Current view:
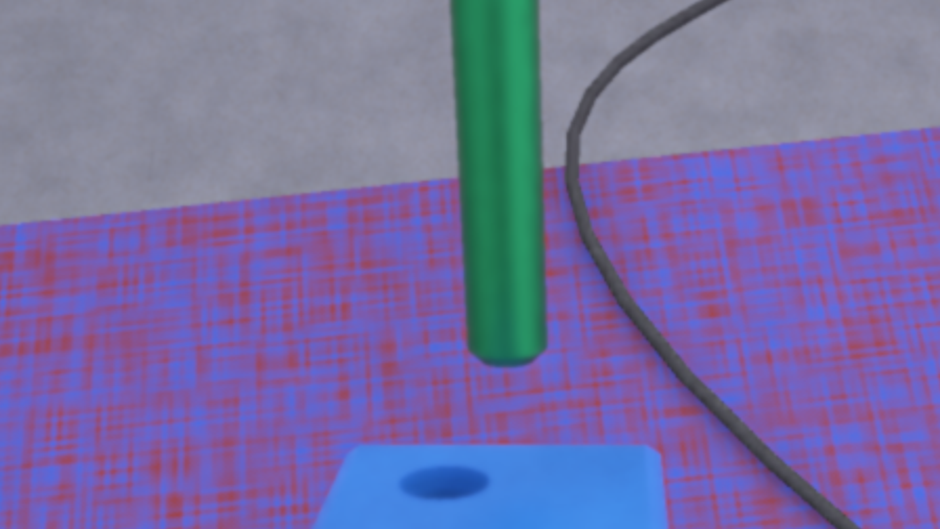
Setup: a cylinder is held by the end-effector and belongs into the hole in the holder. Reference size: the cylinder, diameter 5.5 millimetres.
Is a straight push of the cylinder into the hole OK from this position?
Not yet. Shift the cylinder 4.7 mm to the left and 5.5 mm toward the viewer. Then slide it straight in.
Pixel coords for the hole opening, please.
[444, 482]
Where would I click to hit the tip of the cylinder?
[508, 359]
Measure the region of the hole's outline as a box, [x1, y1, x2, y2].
[398, 466, 490, 499]
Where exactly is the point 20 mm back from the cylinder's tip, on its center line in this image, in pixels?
[496, 55]
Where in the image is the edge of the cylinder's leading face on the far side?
[507, 351]
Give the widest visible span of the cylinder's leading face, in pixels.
53 px
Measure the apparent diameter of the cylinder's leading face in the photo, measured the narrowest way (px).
16 px
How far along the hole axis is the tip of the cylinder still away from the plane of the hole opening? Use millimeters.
6.8 mm
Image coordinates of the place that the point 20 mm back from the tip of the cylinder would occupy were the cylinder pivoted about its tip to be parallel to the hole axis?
[498, 55]
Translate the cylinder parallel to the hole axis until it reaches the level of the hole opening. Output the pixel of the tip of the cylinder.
[510, 451]
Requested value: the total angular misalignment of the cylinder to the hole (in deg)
0.6°
